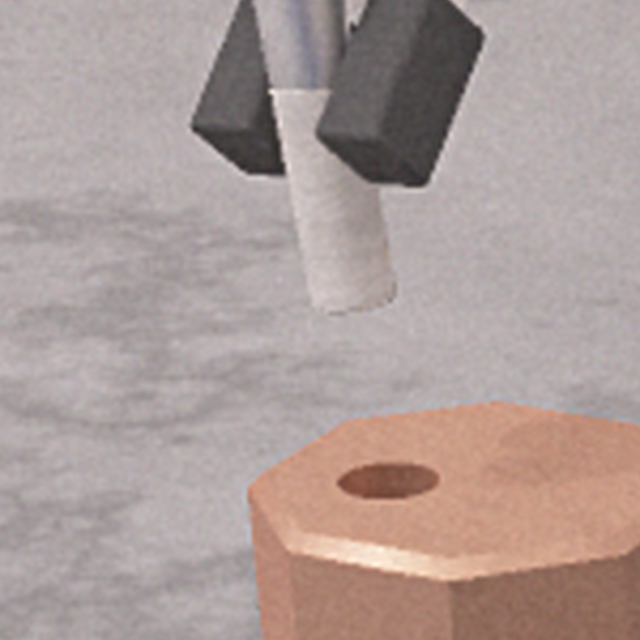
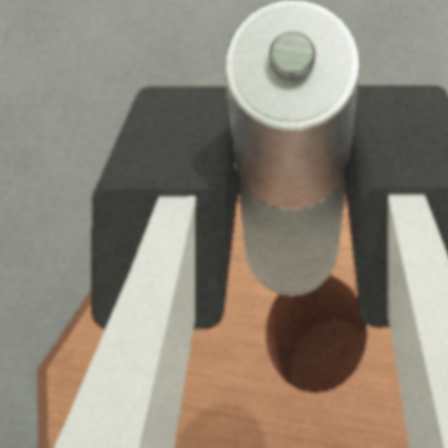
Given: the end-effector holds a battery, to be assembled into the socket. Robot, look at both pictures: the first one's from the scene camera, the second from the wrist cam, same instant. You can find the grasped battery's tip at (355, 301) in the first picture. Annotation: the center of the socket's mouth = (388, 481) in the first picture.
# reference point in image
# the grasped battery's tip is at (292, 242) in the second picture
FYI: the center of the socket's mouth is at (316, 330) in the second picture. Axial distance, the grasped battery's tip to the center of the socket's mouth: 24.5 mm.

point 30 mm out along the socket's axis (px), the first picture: (370, 251)
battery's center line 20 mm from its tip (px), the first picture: (325, 138)
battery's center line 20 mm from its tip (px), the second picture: (292, 175)
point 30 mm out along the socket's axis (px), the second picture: (286, 263)
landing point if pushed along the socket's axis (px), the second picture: (315, 299)
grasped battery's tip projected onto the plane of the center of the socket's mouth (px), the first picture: (370, 489)
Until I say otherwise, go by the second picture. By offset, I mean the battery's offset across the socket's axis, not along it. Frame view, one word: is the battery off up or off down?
up
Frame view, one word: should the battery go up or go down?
down
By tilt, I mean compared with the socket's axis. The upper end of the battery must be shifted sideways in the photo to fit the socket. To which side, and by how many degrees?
Left, 7°
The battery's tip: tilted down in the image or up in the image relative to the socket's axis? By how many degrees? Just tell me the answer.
1° down
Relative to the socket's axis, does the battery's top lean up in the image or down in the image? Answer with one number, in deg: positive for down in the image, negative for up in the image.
-1
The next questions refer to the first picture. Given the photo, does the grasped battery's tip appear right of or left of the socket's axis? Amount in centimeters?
0.2 cm left
